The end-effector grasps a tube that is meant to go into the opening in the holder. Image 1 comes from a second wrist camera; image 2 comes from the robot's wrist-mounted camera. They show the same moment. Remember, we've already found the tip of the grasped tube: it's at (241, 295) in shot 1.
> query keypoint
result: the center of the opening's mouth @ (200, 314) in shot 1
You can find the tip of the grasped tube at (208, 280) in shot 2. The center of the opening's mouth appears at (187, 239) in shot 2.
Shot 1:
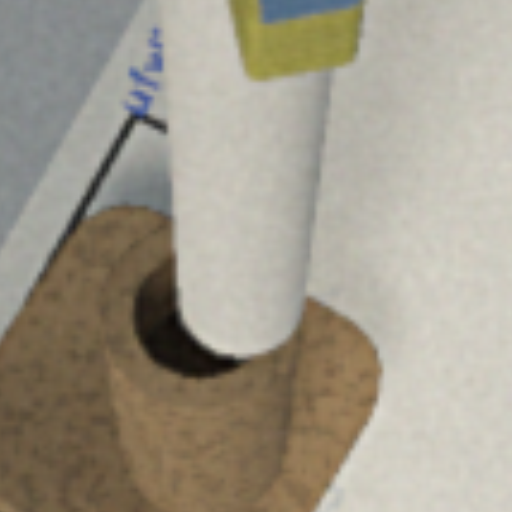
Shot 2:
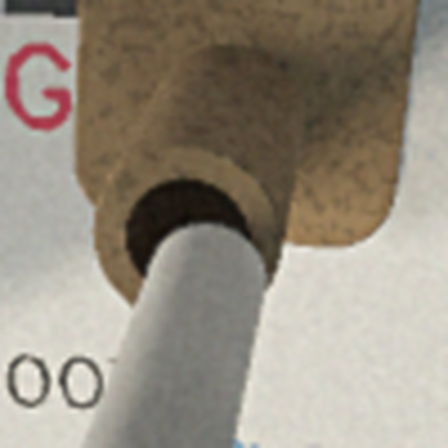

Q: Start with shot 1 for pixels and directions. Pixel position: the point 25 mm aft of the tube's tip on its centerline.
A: (244, 214)
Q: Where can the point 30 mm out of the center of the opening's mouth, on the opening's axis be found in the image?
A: (196, 218)
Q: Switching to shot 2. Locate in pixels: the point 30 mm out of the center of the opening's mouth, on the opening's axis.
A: (158, 325)
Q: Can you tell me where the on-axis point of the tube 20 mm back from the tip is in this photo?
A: (191, 339)
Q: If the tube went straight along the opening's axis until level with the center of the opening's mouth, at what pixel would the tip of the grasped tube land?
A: (211, 269)
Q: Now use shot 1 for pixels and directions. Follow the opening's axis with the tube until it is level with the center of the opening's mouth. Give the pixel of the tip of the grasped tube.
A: (241, 307)
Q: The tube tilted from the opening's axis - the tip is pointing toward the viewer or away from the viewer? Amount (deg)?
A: 0°
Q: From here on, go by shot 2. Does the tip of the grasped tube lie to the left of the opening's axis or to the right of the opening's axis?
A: Right
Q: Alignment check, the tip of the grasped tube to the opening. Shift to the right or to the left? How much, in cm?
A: Left, 0.39 cm
